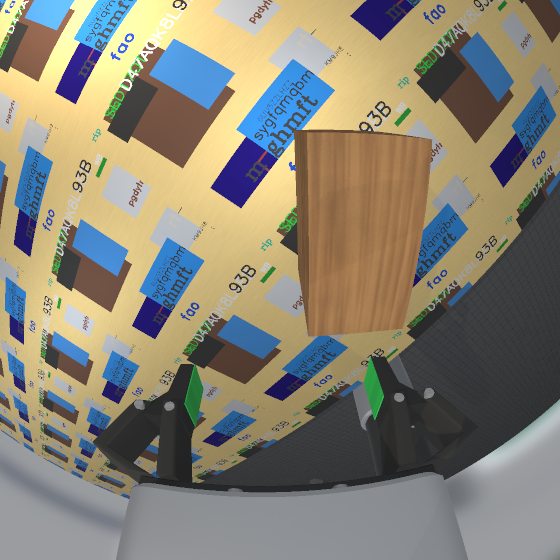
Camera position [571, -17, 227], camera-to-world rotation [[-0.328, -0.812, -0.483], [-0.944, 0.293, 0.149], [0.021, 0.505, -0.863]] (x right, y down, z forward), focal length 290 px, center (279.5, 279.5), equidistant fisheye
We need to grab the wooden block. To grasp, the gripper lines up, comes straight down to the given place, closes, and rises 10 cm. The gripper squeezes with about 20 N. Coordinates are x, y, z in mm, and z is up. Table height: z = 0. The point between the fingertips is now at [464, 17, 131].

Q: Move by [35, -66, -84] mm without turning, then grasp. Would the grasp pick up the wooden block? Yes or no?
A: Yes
